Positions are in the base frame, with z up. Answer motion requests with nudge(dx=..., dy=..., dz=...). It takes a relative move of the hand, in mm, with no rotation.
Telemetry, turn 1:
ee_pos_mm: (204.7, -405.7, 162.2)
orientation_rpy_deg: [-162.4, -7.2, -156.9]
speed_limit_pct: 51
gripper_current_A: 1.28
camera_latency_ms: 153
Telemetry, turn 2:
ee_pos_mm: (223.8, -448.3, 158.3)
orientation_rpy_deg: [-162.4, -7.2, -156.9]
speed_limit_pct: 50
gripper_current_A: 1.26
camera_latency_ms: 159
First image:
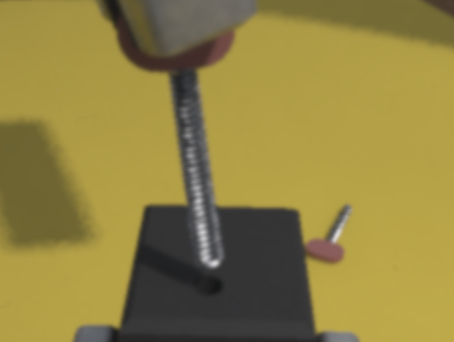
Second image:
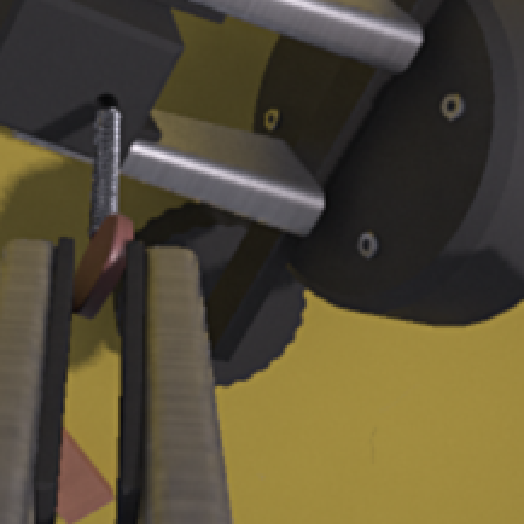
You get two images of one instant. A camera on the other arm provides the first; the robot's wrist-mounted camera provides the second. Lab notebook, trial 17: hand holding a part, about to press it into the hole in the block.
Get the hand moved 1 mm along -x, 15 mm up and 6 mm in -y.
nudge(dx=-1.0, dy=-6.0, dz=15.0)

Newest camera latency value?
159 ms
